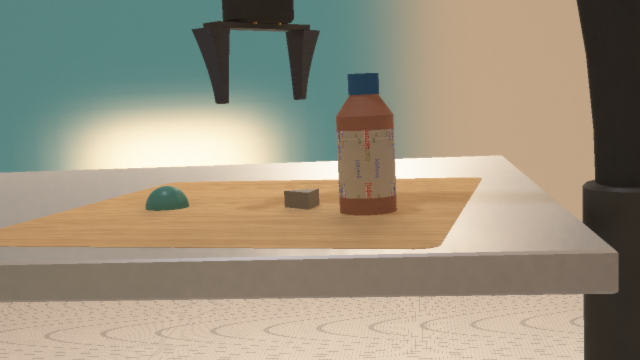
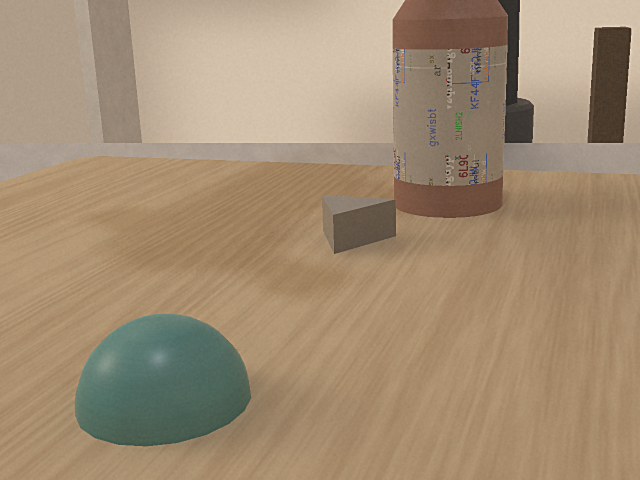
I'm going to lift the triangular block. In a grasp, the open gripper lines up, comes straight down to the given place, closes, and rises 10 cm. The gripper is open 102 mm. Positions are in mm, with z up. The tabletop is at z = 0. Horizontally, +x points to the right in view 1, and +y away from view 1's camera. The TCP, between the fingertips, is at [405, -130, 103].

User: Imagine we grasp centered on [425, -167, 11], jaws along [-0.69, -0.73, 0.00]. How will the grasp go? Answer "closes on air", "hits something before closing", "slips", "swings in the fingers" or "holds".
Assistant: closes on air
